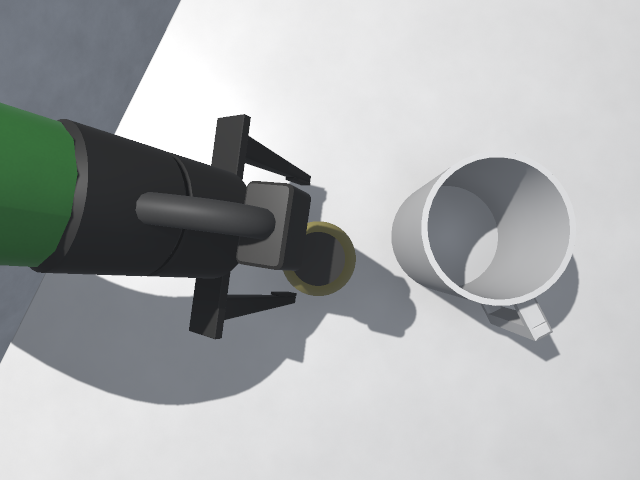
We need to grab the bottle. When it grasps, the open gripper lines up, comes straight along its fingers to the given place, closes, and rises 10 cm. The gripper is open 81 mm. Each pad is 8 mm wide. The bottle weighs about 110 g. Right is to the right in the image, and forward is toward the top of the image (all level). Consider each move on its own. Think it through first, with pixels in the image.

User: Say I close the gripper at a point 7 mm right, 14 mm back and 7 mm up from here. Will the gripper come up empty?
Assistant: Open fingertips: [301, 312] and [315, 203]
Their height above the table: 29 mm
Way in: clear.
The fingers overlap it by 32 mm from their tips.
Width at the pads: 43 mm
Once gripped, the pads press on it about 10° from head-on.
Weight: about 110 g
Center of mass: [318, 258]
The pads can hold that.
Answer: No

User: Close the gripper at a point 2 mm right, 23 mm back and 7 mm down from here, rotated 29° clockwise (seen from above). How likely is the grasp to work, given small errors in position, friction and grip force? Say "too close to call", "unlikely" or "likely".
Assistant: Open fingertips: [271, 312] and [333, 226]
Their height above the table: 15 mm
Way in: clear.
The fingers overlap it by 37 mm from their tips.
Width at the pads: 44 mm
Once gripped, the pads press on it about 10° from head-on.
Weight: about 110 g
Center of mass: [318, 258]
The pads can hold that.
Answer: likely
